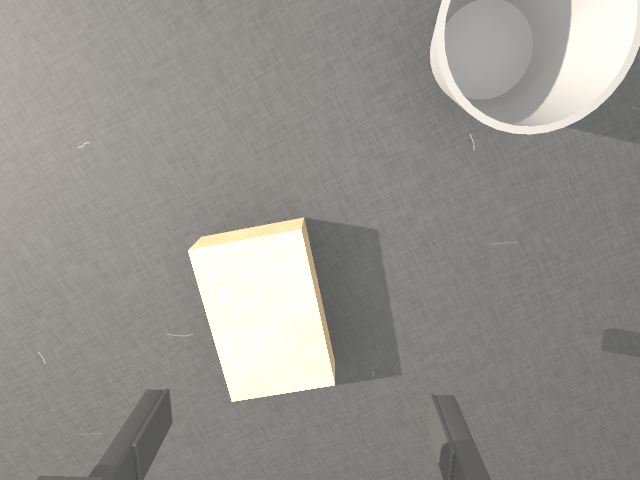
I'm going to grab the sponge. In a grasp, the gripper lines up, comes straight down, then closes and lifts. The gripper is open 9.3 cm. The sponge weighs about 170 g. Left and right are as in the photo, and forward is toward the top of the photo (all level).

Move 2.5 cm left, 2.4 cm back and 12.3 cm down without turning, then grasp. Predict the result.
It's held firmly, and lifts cleanly.

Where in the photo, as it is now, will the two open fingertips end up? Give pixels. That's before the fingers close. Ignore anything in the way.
(201, 316) and (345, 318)
